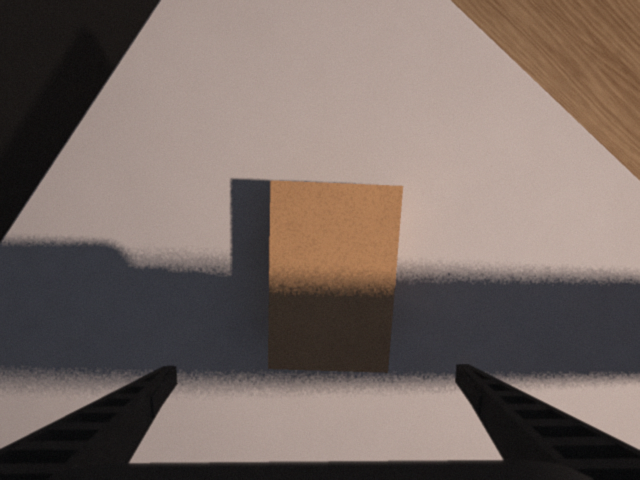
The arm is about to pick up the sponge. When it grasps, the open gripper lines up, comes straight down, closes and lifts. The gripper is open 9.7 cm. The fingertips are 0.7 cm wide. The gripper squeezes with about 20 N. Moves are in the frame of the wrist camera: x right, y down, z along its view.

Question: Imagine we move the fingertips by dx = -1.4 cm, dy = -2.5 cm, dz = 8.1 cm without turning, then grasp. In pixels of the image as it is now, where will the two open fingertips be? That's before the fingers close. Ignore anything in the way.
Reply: [212, 276] and [375, 276]

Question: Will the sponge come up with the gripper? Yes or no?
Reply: No

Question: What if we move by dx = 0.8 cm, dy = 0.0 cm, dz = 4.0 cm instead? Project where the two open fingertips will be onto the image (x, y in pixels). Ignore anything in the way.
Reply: [231, 339] and [437, 338]

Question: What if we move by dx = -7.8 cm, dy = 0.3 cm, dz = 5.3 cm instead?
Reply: [69, 337] and [260, 336]
